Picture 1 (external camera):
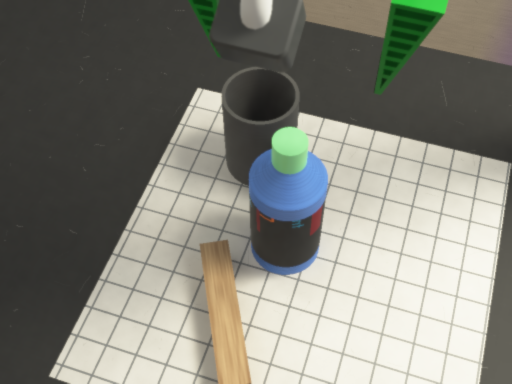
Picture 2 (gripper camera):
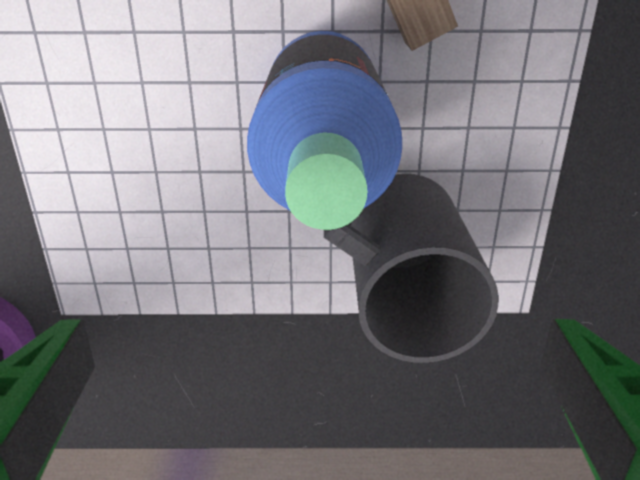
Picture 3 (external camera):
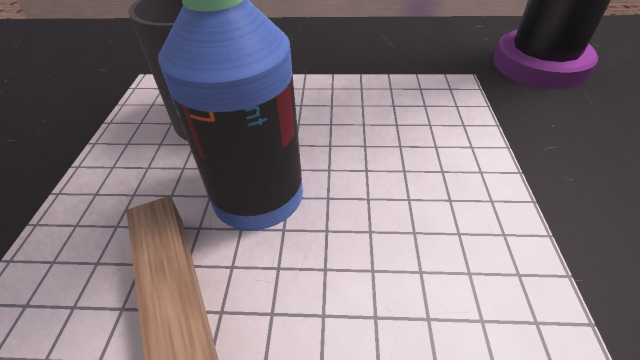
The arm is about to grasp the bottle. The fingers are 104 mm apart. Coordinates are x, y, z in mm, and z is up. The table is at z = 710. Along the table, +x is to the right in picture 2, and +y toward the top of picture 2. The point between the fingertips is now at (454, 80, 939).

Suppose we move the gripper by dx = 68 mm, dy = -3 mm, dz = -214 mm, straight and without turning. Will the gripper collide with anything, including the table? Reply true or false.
true

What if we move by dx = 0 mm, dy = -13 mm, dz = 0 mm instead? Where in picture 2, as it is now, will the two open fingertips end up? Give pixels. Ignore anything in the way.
(100, 387) and (534, 386)

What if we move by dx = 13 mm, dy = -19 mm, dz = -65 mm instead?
(206, 266) and (501, 266)

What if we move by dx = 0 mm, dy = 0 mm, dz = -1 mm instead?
(91, 341) and (544, 340)

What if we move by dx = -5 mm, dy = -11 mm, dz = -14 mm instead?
(98, 340) and (497, 340)

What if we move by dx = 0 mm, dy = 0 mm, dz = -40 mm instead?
(140, 256) and (495, 256)

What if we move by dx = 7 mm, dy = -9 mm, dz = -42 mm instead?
(171, 277) and (513, 277)
